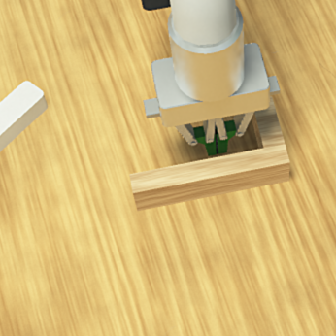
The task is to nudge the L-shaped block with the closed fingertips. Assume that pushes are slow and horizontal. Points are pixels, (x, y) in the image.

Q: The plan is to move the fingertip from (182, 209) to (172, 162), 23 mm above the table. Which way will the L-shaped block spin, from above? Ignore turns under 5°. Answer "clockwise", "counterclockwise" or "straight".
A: clockwise
